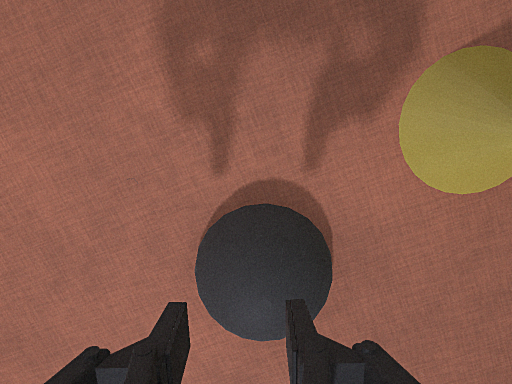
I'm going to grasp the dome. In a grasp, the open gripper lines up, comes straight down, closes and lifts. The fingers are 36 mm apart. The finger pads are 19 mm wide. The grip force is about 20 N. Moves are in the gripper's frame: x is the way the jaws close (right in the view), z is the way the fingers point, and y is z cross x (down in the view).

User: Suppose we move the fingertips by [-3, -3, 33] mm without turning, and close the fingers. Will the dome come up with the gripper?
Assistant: No.
